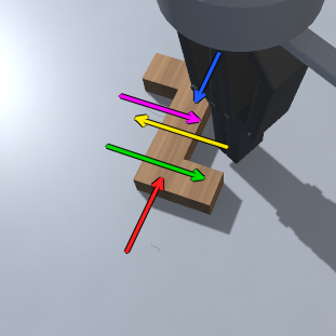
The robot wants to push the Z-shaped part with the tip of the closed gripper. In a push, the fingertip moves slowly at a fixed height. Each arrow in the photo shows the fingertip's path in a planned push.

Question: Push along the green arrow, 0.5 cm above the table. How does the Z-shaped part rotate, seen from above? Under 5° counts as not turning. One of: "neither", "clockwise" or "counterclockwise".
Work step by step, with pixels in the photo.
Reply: The push goes from (107, 146) to (202, 177).
In the photo, it goes mostly right.
The center of mass is at (181, 128).
The push's line passes below the center of mass.
Pushing right, below the center of mass, turns it counterclockwise.
Answer: counterclockwise
